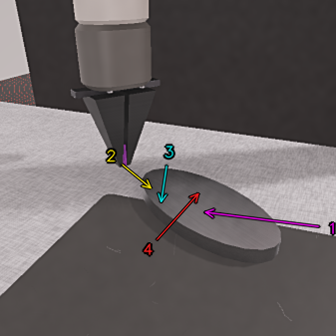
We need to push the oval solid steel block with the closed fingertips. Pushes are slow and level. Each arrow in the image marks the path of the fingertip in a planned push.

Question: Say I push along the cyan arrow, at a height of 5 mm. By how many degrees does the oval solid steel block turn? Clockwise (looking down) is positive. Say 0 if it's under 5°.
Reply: -27
